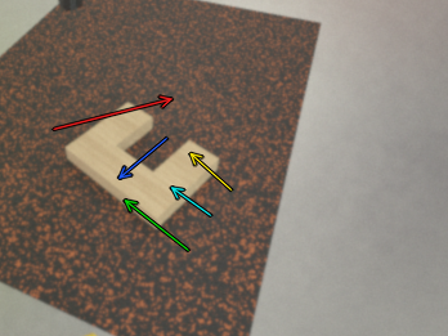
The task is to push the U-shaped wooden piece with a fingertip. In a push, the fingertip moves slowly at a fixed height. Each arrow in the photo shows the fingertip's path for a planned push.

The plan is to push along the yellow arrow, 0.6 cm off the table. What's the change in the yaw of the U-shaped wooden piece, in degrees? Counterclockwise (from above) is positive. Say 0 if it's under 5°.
18
